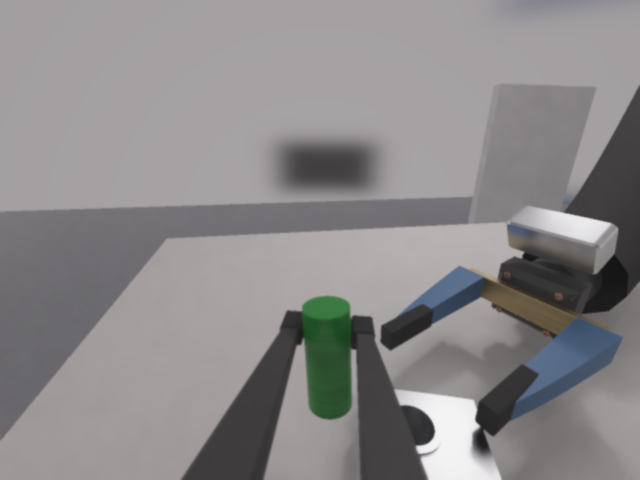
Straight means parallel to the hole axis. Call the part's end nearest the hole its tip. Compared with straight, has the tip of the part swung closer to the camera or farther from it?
closer
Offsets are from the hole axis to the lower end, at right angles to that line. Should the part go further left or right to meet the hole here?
right
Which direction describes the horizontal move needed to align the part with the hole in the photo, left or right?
Right
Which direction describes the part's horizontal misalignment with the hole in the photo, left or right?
Left
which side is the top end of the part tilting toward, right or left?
left
